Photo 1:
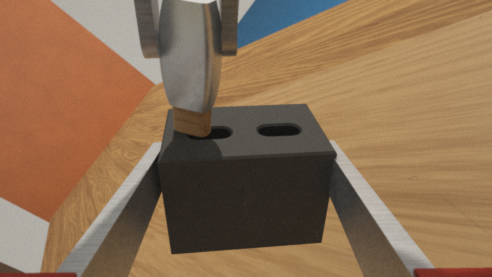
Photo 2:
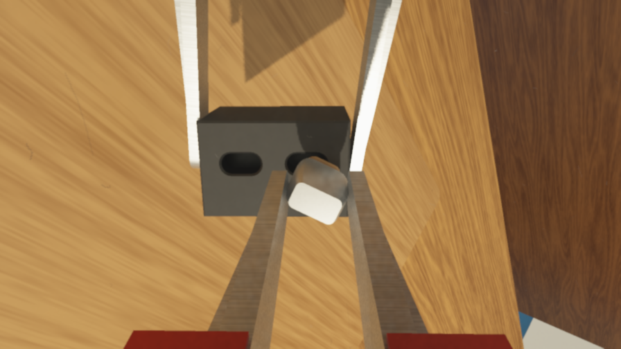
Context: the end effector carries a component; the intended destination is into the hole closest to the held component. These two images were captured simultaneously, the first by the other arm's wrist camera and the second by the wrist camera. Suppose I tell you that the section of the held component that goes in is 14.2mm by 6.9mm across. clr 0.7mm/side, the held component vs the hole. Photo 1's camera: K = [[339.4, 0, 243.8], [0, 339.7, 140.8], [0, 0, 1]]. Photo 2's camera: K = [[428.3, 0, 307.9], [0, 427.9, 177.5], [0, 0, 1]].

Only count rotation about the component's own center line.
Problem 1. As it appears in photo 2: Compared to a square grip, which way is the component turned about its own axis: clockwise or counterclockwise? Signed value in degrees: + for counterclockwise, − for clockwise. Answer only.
-25
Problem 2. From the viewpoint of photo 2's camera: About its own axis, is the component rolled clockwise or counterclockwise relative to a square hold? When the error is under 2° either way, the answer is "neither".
Clockwise
